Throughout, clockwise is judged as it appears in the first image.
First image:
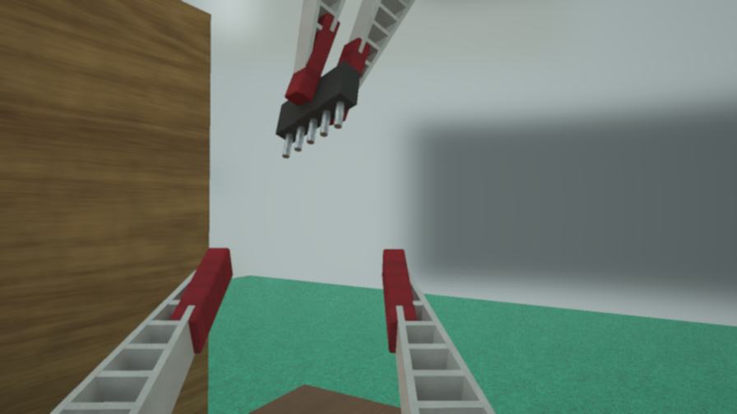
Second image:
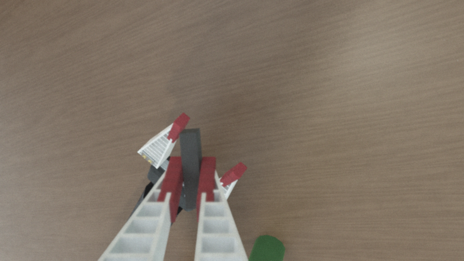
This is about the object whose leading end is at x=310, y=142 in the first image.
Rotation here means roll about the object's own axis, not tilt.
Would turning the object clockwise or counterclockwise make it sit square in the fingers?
counterclockwise
